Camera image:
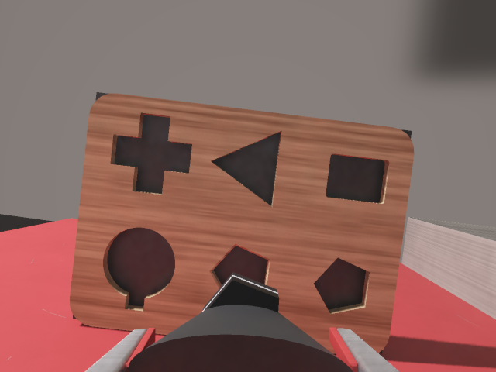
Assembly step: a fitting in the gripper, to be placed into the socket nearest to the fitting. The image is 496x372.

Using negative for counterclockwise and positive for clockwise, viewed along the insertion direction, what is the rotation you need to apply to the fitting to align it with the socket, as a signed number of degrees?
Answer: +3°

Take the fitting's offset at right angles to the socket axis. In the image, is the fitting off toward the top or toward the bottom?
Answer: Top
